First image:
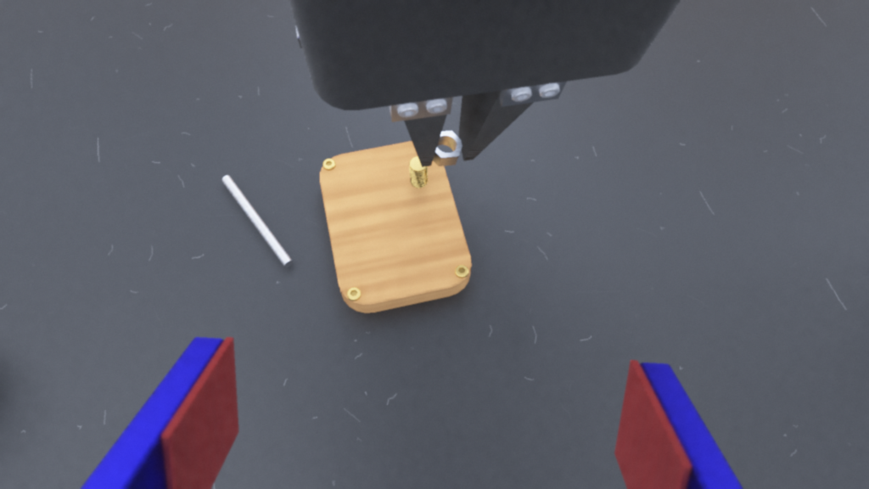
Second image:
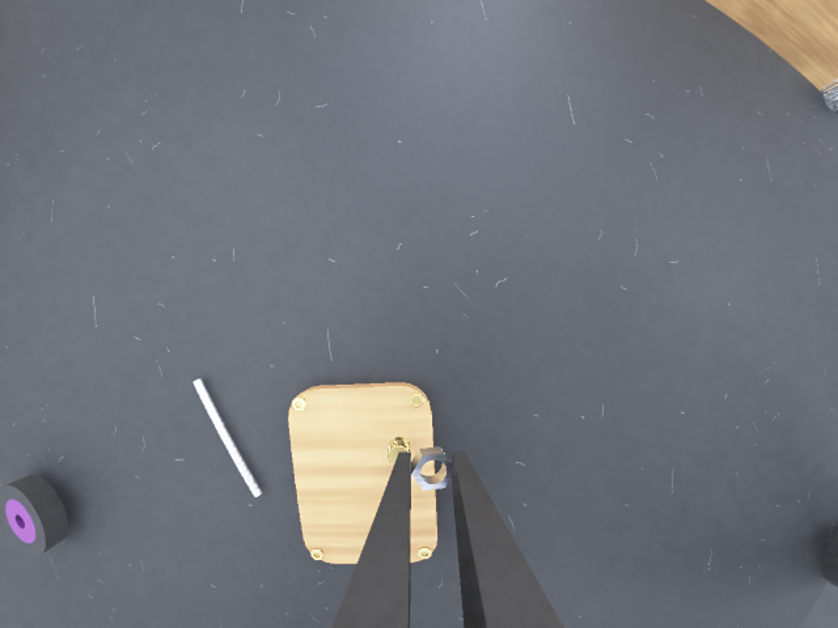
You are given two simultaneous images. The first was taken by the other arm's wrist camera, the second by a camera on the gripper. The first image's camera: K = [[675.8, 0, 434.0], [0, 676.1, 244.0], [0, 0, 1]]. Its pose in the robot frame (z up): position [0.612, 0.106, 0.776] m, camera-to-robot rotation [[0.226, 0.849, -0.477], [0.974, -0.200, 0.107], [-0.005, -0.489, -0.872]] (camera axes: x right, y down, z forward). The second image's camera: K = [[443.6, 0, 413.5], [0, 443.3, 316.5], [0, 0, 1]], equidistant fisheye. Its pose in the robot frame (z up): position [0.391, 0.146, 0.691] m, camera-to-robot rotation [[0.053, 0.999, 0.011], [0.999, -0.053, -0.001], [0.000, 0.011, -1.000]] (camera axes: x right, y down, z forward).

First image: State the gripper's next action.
Tilt the held nut's rear end 10° left and 2° away from the camera, pivoting on its leading end. Move the held nut 10.9 mm left and 0.7 mm toward the camera. Then guide it straight on.
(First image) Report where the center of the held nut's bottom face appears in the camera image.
(443, 153)
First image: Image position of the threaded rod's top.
(418, 163)
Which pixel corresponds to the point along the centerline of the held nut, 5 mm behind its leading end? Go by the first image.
(445, 146)
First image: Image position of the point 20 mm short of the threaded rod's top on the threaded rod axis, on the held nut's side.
(417, 134)
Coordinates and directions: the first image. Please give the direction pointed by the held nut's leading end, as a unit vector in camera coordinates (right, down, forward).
[-0.17, 0.45, 0.88]
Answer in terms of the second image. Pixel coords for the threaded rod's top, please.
(398, 456)
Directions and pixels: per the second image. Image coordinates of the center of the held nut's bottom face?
(429, 464)
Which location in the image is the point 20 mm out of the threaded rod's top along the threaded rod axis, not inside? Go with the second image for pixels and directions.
(396, 476)
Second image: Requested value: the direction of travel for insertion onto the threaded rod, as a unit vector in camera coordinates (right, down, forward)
[0.00, -0.01, 1.00]
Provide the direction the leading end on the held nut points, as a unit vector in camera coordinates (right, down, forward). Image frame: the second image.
[-0.16, -0.07, 0.98]
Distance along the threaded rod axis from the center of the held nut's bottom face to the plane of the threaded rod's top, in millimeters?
5.8 mm
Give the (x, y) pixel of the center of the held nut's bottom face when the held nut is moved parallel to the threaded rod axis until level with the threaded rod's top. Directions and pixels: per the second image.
(429, 458)
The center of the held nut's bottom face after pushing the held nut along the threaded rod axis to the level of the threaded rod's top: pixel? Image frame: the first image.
(443, 161)
